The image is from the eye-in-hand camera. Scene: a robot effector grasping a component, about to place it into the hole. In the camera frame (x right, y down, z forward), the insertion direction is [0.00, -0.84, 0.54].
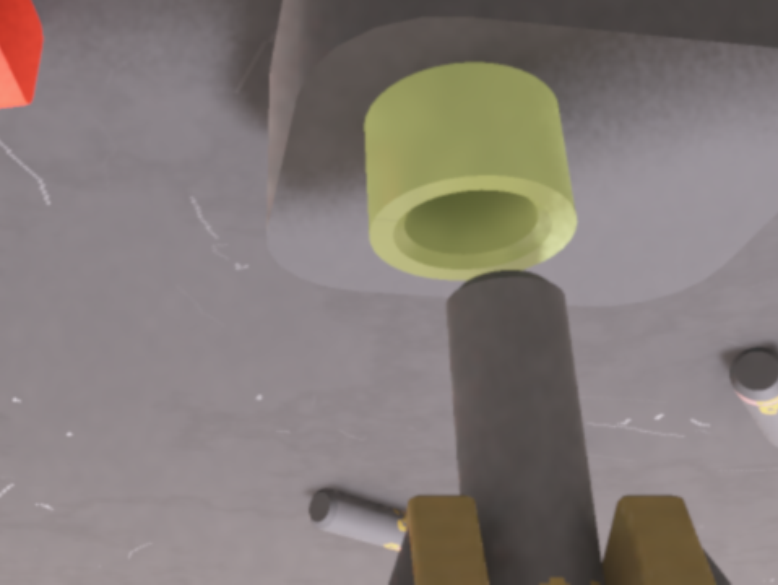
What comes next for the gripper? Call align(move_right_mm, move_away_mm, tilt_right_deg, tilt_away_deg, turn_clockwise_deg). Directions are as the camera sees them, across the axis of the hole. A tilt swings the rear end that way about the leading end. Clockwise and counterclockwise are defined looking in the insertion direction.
align(-2.2, -5.1, 1, -2, 0)
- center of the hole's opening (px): [471, 232]
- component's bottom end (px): [503, 288]
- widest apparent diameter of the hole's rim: 135 px
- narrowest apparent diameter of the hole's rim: 67 px
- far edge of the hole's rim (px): [476, 263]
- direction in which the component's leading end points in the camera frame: [0.00, -0.86, 0.50]
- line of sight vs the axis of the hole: 60 degrees
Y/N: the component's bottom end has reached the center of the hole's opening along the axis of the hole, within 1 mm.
no
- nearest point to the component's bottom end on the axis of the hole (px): [475, 264]
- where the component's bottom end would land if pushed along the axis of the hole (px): [499, 257]
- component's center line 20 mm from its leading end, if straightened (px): [529, 513]
